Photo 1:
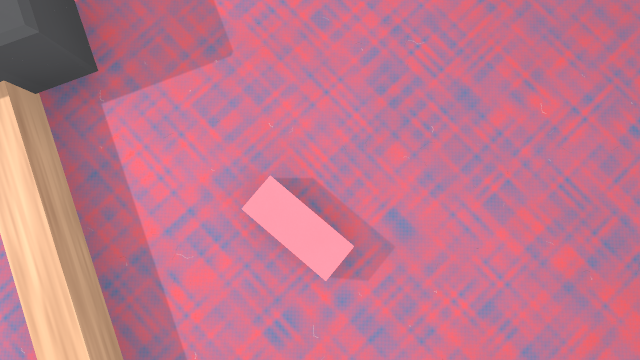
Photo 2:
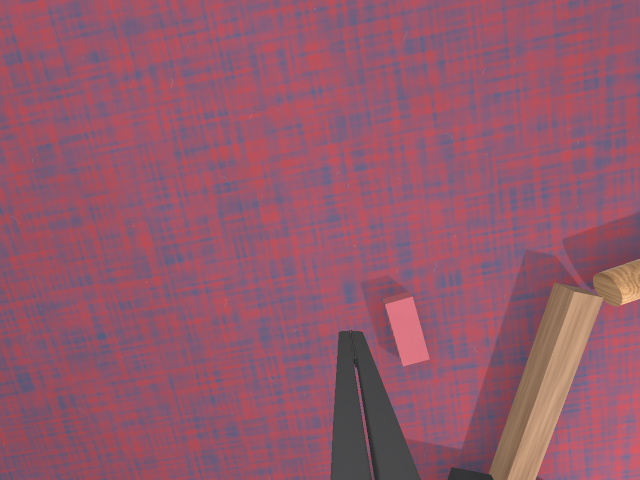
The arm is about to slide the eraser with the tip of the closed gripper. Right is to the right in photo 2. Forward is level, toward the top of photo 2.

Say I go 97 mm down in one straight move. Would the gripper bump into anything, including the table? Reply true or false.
false
